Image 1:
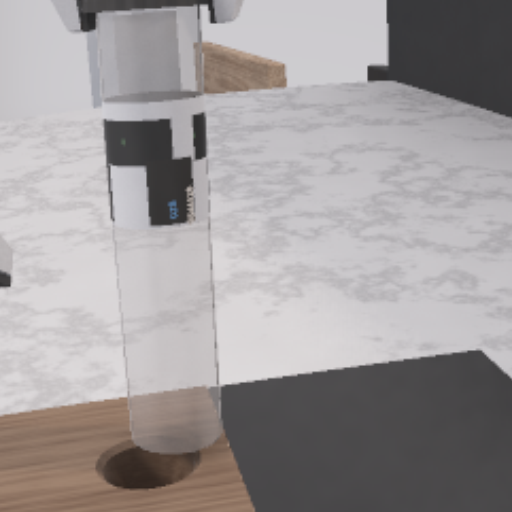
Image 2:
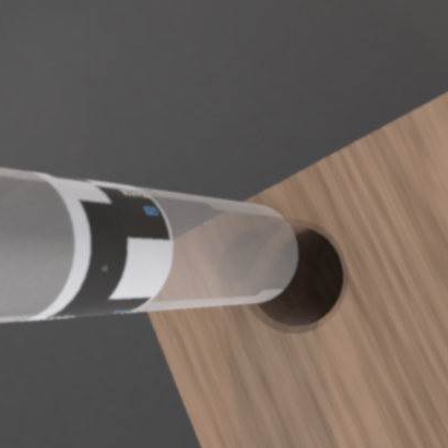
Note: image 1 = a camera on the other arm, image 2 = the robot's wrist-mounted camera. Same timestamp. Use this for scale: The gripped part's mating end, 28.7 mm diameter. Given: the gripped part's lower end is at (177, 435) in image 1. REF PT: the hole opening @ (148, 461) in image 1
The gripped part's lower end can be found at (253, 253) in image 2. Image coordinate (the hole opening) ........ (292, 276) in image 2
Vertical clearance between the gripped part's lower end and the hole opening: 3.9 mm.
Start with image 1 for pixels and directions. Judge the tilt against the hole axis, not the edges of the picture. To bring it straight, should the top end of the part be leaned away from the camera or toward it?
Lean it 2 degrees toward the camera.
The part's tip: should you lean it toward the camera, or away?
away
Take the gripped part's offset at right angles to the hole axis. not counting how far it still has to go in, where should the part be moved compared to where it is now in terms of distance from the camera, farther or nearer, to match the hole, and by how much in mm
nearer, 7.5 mm
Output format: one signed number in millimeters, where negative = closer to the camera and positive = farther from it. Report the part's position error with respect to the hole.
7.5
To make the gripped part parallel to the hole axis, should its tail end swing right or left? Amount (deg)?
1° left
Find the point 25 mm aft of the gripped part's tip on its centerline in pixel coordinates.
(171, 362)
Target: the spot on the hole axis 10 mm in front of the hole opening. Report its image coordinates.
(144, 433)
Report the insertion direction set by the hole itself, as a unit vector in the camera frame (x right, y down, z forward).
[0.05, 0.86, 0.51]
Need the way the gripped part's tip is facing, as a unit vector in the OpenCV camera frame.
[0.04, 0.88, 0.48]
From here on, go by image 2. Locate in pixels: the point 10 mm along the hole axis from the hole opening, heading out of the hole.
(280, 276)
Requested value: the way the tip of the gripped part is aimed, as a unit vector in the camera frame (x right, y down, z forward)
[0.49, 0.04, 0.87]
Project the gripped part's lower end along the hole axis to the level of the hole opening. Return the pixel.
(258, 253)
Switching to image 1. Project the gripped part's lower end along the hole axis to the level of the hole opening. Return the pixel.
(178, 446)
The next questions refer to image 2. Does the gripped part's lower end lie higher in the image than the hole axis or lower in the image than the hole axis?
higher
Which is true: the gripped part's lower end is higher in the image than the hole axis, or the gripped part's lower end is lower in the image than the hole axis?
higher
